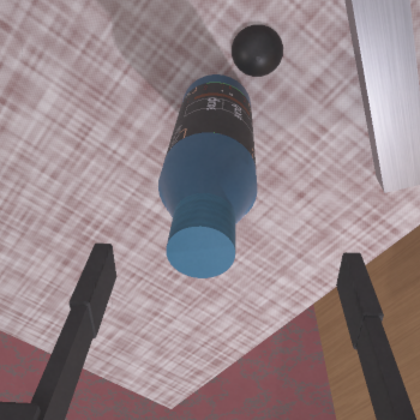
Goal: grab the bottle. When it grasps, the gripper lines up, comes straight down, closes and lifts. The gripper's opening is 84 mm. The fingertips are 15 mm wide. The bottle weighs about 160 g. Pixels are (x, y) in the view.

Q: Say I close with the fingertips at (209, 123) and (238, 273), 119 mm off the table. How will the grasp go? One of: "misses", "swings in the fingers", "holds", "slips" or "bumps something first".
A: holds
